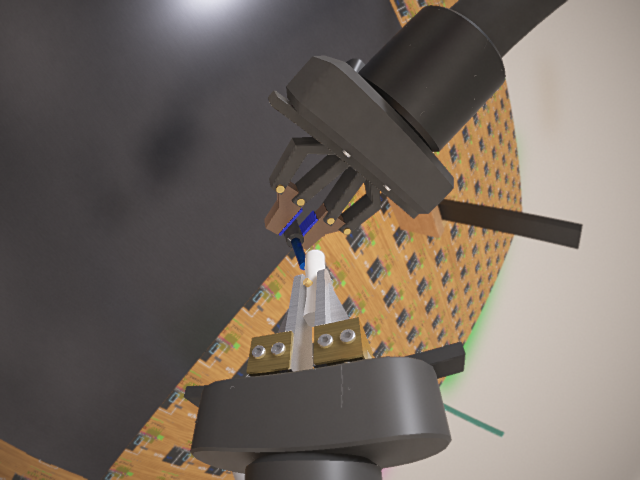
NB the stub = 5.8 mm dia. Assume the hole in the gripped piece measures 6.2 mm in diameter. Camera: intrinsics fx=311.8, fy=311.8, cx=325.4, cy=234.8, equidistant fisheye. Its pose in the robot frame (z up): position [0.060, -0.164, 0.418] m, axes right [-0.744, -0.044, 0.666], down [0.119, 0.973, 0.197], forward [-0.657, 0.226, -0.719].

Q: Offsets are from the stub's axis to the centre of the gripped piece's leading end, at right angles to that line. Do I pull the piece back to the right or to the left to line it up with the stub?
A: left

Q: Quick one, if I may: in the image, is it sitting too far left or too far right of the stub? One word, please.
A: right

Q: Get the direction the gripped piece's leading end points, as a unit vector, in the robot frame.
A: [-0.59, -0.39, -0.71]

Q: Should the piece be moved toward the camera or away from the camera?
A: away from the camera

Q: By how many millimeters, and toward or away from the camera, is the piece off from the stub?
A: 4.8 mm toward the camera.

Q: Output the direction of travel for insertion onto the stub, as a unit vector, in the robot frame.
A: [-0.36, -0.36, -0.86]

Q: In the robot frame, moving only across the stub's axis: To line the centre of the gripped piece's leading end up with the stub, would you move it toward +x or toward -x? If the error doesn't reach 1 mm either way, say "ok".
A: +x

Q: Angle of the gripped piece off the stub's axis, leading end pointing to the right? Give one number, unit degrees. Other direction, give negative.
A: 15

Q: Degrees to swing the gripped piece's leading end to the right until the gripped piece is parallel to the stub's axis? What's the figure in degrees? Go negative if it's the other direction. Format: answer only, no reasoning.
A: -15
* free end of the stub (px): (304, 266)
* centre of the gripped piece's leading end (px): (314, 256)
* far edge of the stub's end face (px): (306, 269)
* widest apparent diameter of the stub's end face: 11 px
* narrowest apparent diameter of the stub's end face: 8 px
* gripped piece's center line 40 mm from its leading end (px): (314, 315)
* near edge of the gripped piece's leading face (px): (312, 249)
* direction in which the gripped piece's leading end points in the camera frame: [-0.02, -0.59, 0.81]
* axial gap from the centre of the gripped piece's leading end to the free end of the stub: 1.4 mm
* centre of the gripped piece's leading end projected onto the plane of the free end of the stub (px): (314, 255)
